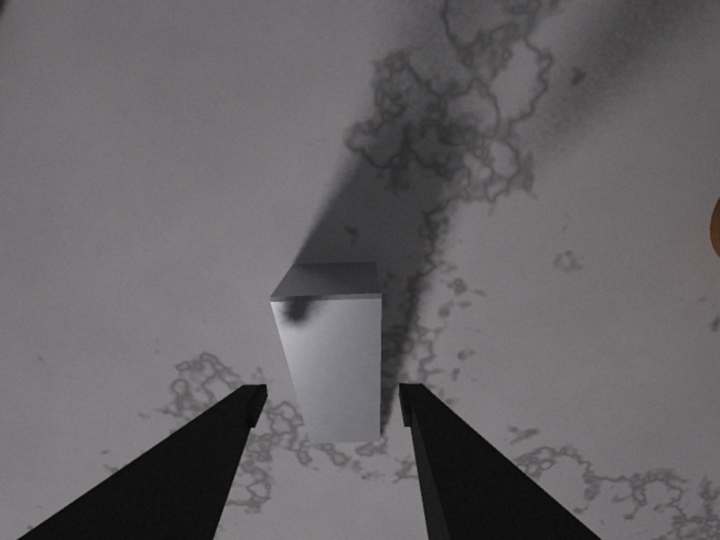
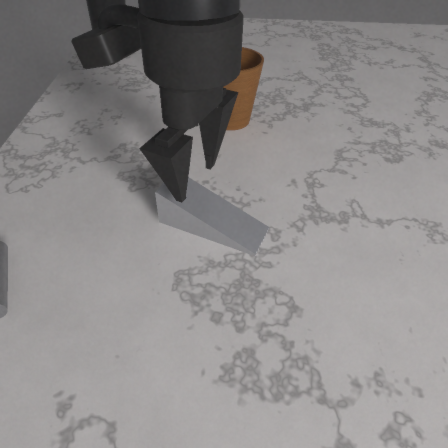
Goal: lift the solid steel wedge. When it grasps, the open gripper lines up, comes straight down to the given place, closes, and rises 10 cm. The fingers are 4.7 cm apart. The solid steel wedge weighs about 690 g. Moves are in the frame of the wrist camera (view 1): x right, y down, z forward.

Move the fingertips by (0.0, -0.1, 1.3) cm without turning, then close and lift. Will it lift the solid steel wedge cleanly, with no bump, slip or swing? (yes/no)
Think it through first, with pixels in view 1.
Open fingertips: (276, 373) and (394, 373)
Their height above the table: 3.5 cm
Way in: clear.
Between the pads: nothing. They close 0.6 cm short of it.
Answer: no

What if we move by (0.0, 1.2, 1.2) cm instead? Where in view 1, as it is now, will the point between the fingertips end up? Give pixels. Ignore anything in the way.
(335, 408)

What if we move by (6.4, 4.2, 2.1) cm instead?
(487, 470)
